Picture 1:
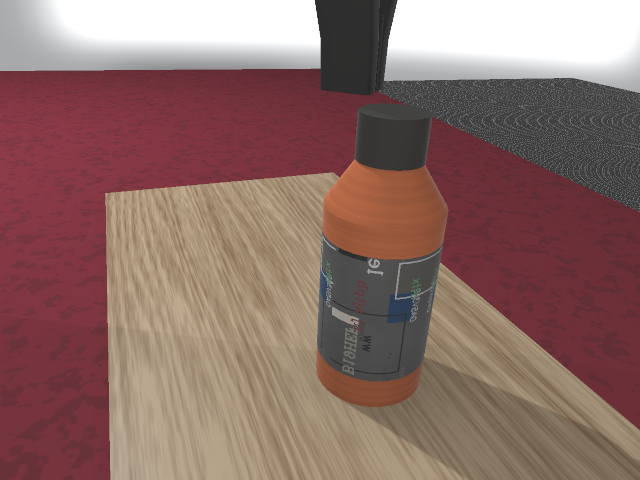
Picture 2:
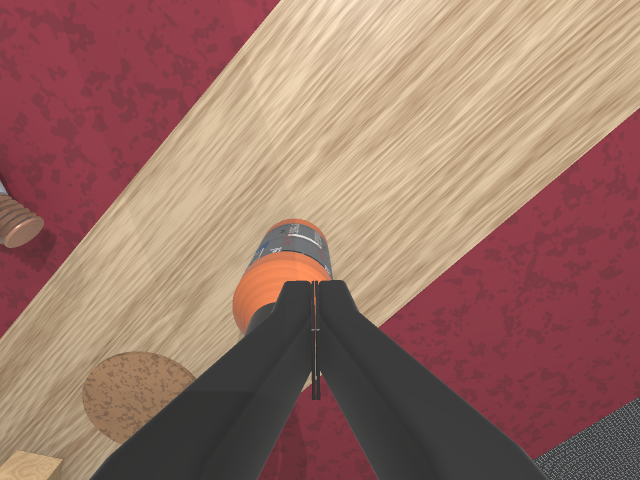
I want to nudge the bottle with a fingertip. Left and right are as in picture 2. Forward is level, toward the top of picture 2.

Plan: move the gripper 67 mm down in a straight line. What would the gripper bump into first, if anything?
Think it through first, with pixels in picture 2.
Path of the gripper's tip: [315, 309] to [314, 247]
Height above the table: 129 mm to 61 mm
After 4 mm, a finger hits the bottle at [289, 330].
Answer: The bottle
